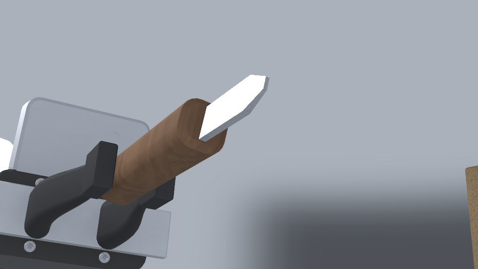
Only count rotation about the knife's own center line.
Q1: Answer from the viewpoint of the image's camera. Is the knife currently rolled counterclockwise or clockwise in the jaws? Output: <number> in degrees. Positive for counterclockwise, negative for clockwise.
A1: -8
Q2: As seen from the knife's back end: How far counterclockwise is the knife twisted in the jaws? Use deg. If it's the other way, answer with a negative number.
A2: 8
